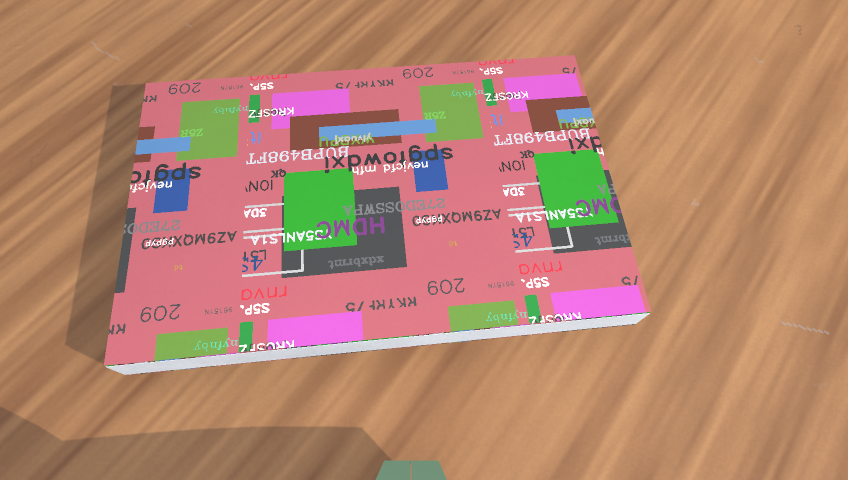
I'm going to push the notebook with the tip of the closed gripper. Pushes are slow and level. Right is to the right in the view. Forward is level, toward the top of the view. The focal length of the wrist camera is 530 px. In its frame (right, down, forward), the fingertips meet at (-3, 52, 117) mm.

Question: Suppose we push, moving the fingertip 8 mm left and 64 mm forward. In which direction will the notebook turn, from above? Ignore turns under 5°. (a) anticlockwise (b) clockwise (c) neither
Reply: c

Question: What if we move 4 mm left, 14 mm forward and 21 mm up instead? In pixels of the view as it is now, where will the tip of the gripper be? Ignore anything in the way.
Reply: (389, 394)
